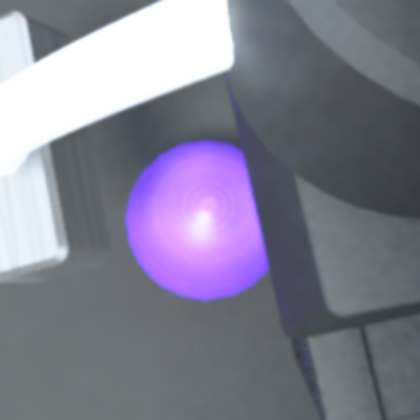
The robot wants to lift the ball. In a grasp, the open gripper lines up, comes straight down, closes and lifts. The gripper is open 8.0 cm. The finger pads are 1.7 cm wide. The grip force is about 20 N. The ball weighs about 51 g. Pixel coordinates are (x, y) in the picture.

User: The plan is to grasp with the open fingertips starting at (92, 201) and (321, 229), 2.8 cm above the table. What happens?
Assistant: It's held firmly, and lifts cleanly.
